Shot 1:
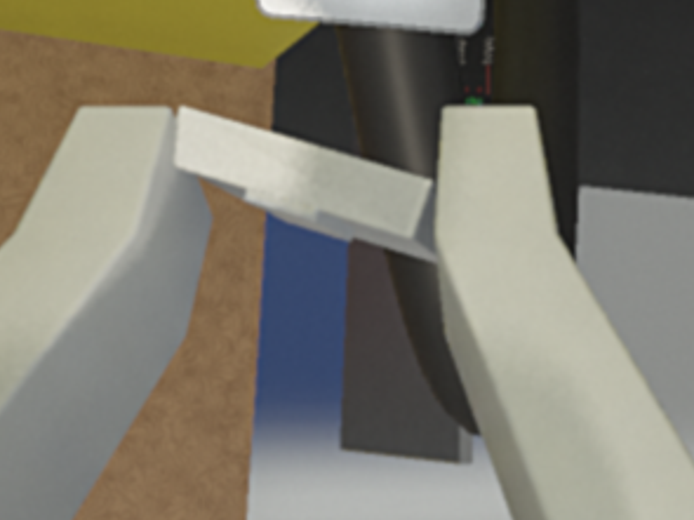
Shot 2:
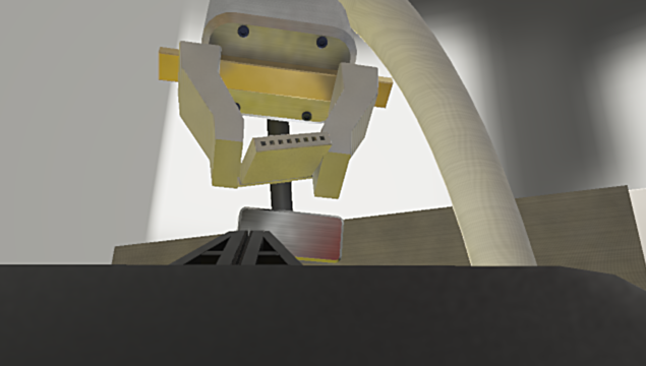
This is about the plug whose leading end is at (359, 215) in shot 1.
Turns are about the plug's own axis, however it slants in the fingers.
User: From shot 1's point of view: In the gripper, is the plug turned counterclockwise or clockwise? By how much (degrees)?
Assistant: clockwise, 18 degrees
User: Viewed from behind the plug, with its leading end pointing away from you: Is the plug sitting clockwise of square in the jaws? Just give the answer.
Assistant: yes
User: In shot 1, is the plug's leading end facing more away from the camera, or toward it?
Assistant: away
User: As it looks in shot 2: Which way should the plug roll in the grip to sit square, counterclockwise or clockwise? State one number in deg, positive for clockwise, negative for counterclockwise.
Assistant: 18
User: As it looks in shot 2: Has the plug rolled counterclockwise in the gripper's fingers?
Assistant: yes
